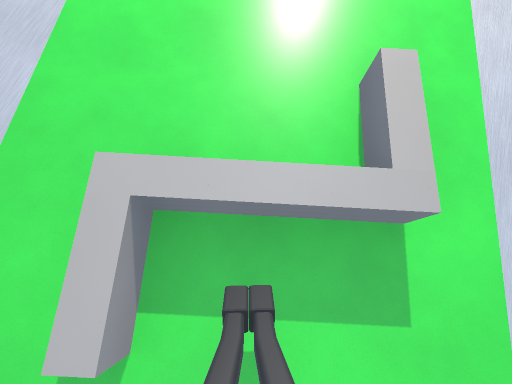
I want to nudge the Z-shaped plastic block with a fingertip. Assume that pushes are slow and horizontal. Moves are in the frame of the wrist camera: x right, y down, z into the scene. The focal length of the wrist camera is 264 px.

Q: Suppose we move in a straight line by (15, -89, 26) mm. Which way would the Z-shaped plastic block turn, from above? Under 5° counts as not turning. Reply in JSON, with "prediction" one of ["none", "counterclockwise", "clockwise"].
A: {"prediction": "none"}

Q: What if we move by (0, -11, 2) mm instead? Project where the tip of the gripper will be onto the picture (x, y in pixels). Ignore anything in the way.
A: (248, 270)
